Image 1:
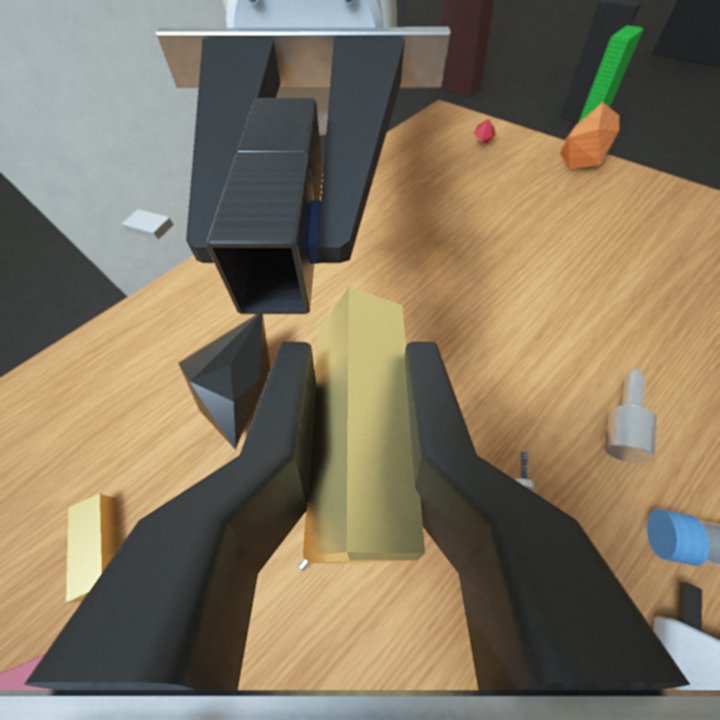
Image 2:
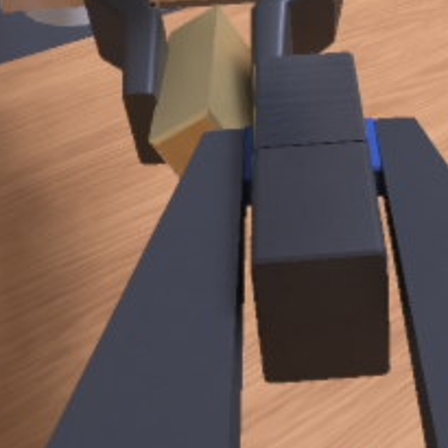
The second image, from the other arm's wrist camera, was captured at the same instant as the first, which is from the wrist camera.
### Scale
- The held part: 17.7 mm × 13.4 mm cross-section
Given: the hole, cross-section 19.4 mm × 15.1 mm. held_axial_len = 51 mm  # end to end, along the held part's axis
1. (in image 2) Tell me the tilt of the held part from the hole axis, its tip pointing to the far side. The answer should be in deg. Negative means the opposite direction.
0

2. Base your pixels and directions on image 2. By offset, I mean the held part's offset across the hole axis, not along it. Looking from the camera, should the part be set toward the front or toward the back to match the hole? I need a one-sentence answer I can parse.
It should be set toward the front.

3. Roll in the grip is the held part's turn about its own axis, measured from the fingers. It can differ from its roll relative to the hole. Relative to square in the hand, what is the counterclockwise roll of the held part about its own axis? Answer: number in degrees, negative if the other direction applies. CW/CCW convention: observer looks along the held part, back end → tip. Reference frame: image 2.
-28

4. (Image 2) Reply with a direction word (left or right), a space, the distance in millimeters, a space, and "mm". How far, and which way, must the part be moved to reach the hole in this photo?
right 18.8 mm

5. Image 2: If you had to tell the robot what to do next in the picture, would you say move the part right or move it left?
I'd say move it right.

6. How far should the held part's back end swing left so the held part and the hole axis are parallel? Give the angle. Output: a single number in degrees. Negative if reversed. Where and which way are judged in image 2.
0

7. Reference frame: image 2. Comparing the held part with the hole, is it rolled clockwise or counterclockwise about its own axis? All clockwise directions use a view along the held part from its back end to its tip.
clockwise
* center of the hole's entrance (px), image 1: (263, 283)
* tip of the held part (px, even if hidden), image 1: (357, 315)
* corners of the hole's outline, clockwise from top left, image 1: (212, 247), (291, 247), (305, 312), (241, 312)
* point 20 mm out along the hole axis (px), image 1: (248, 363)
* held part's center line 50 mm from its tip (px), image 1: (359, 555)
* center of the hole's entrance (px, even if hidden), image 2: (307, 107)
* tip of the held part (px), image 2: (205, 161)
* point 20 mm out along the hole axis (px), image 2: (304, 59)
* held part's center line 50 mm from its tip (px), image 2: (215, 48)
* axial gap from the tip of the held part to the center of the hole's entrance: 0.6 mm
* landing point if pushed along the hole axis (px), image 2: (205, 163)
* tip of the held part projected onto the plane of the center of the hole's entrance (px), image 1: (357, 313)
